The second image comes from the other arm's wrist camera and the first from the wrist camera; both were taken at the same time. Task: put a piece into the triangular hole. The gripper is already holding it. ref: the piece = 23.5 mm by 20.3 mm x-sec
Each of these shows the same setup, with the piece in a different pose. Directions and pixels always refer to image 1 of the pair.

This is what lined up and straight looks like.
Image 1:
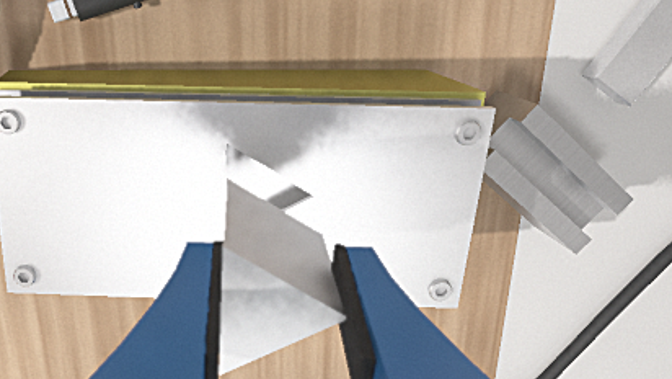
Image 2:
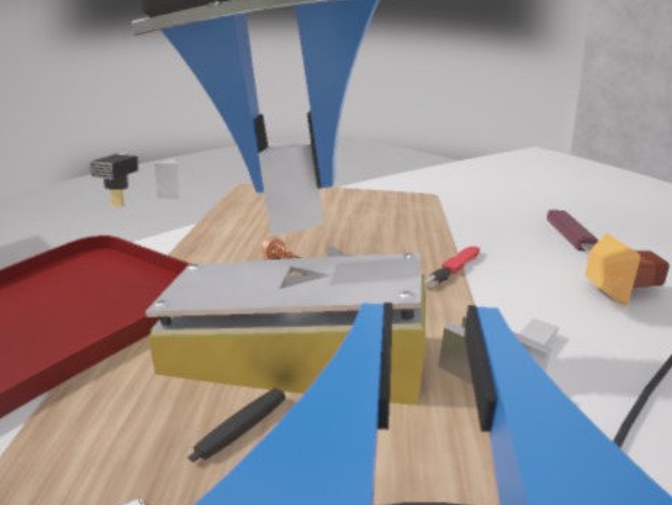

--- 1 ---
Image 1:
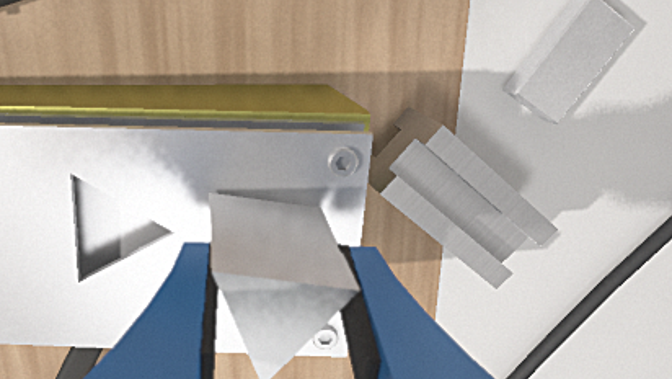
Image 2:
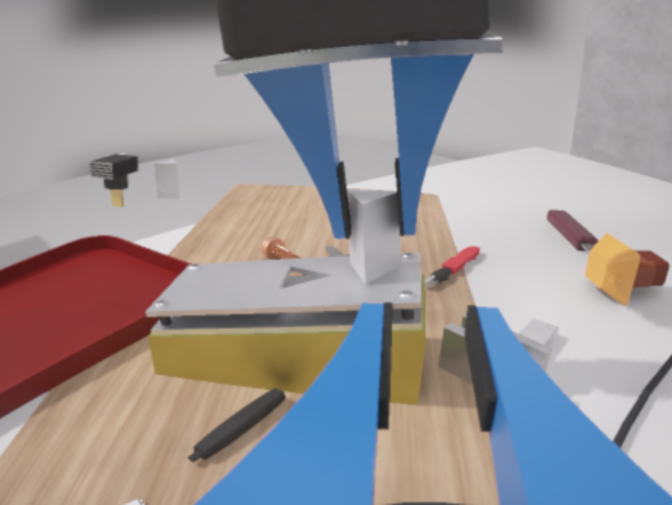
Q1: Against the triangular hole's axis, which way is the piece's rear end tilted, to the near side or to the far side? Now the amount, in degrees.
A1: 1° to the far side
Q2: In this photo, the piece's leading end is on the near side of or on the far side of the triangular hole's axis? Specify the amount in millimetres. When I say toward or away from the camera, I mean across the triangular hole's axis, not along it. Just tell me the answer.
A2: 8 mm to the near side
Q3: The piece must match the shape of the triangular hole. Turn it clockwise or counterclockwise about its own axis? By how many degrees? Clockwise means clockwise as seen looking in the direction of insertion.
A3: 22° clockwise
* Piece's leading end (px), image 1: [259, 230]
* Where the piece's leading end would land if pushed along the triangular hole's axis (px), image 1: [259, 229]
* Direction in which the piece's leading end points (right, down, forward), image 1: [-0.01, -0.42, 0.91]

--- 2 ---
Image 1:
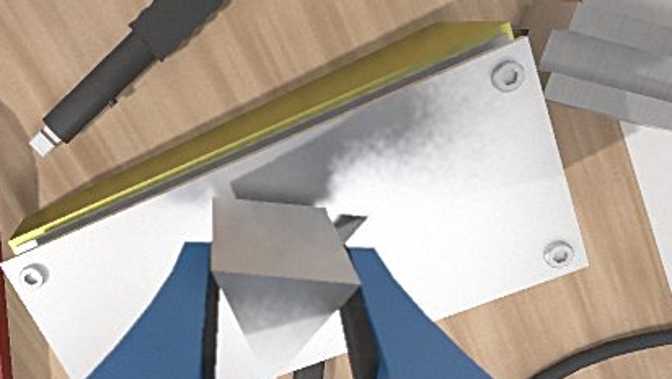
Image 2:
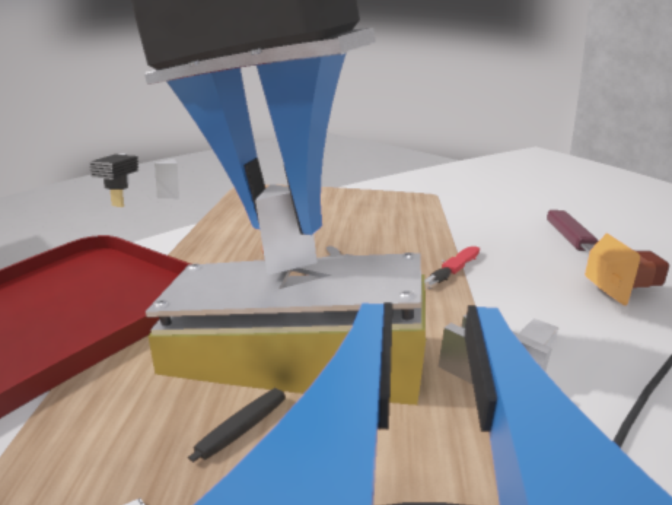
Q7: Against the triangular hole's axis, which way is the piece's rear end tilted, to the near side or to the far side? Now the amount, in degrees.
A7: 2° to the far side
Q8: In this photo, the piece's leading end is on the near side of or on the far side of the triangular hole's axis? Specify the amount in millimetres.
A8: 5 mm to the near side
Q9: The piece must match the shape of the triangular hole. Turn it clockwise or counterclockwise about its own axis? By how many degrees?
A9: 0°
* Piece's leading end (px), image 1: [264, 232]
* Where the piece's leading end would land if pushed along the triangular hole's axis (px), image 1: [264, 226]
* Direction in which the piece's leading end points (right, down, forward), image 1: [0.02, -0.39, 0.92]

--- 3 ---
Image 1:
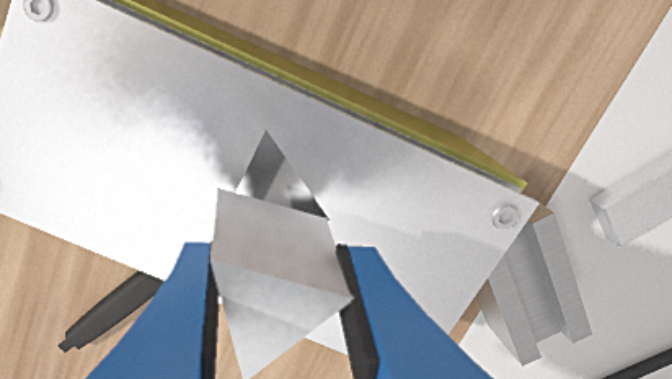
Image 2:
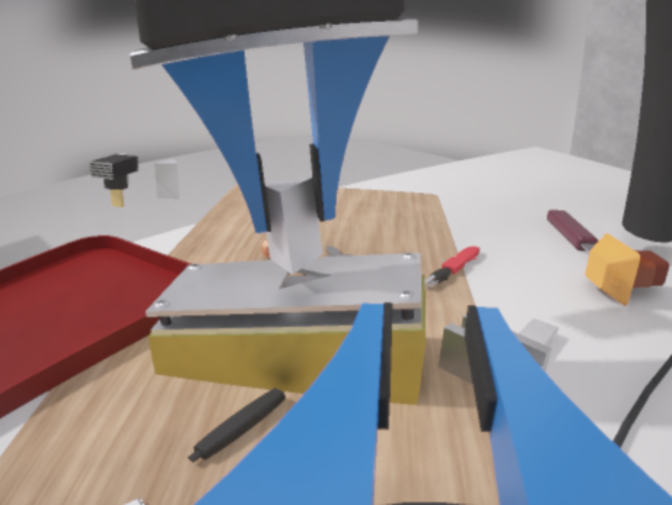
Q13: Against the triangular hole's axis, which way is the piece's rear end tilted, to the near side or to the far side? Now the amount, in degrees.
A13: 0°
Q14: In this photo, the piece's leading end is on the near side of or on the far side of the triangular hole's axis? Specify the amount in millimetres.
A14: 5 mm to the far side
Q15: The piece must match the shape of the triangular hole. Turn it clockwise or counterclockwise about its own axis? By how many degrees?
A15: 38° clockwise
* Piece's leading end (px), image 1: [261, 232]
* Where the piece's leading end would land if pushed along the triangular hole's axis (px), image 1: [260, 216]
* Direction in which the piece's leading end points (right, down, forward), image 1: [0.05, -0.39, 0.92]

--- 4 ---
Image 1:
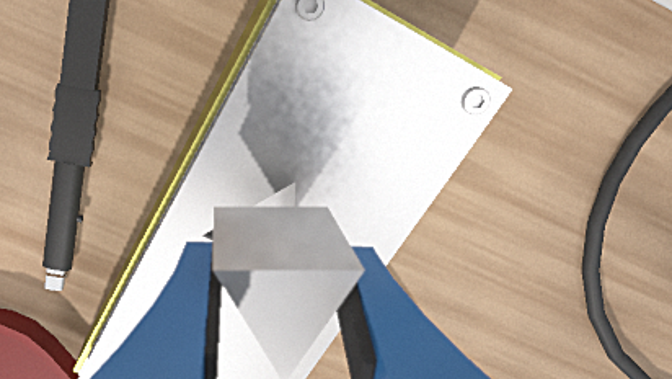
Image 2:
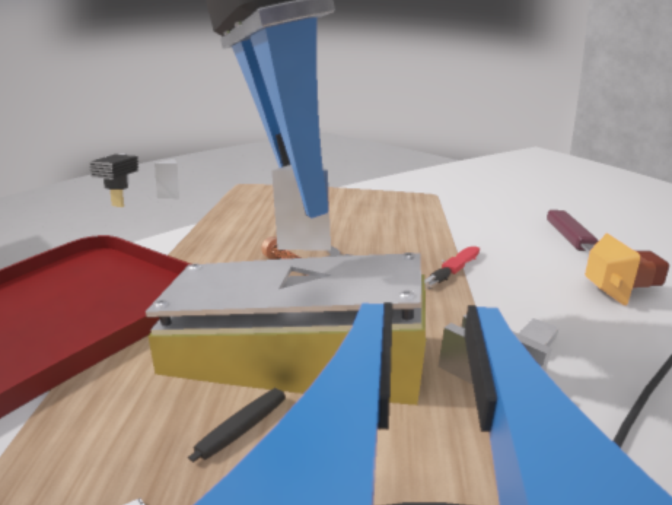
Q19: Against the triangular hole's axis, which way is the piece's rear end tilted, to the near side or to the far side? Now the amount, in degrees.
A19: 3° to the near side
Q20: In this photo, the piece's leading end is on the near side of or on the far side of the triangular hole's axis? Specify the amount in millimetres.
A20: 5 mm to the near side
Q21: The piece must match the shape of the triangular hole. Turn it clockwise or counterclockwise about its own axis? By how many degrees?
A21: 32° counterclockwise
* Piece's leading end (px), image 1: [269, 237]
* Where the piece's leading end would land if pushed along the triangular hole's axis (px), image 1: [266, 213]
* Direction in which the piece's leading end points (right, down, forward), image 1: [0.02, -0.34, 0.94]
